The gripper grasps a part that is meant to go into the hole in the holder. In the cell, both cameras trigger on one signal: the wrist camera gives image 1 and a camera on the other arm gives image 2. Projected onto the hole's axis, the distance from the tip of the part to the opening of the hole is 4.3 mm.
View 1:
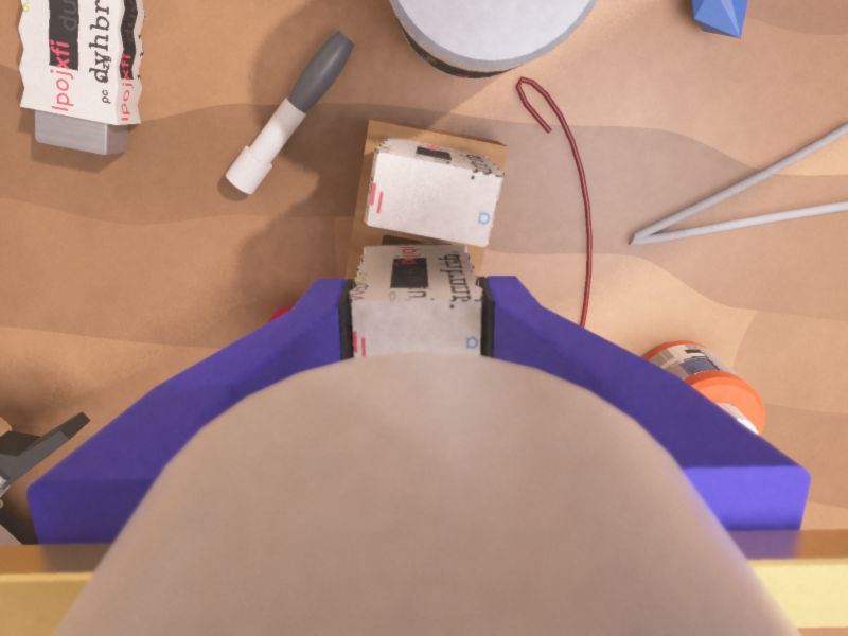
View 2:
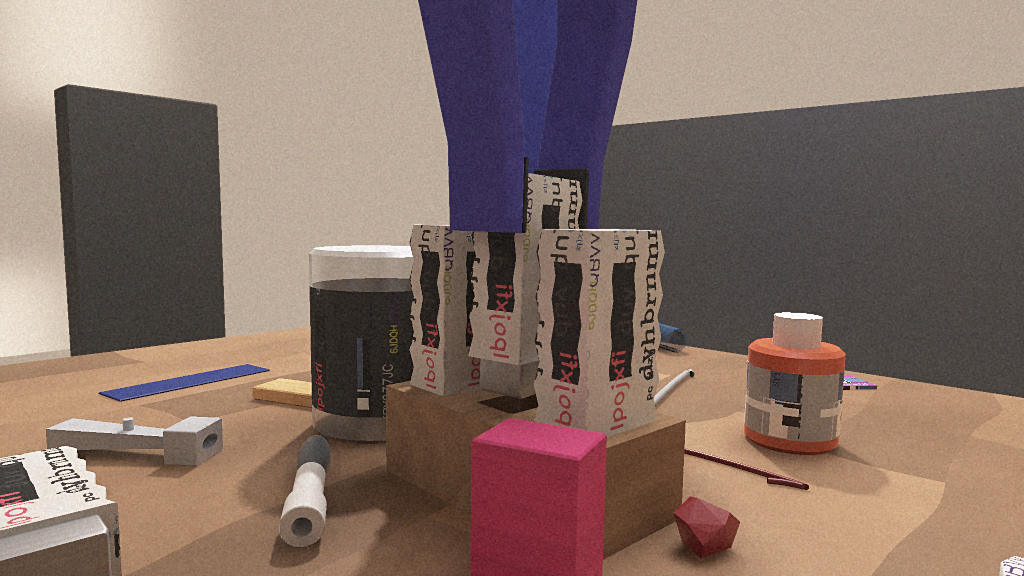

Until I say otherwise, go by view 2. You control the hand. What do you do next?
Roll the part 11° clockwise, as seen from its tail end. Then guide it straight in.

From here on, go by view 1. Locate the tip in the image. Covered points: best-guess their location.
(415, 266)

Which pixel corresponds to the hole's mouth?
(415, 264)

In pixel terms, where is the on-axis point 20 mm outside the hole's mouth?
(414, 279)

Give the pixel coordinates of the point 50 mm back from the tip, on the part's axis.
(416, 313)

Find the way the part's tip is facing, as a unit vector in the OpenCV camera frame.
[-0.01, -0.33, 0.95]

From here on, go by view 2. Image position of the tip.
(522, 387)

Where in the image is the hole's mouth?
(523, 400)

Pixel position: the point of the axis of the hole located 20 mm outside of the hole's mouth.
(524, 340)

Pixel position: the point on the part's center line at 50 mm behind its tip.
(528, 233)

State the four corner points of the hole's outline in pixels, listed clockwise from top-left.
(475, 402), (533, 388), (569, 399), (511, 414)

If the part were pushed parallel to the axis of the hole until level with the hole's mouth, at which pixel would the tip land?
(522, 400)

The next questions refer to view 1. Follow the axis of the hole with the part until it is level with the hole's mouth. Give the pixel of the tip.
(415, 263)
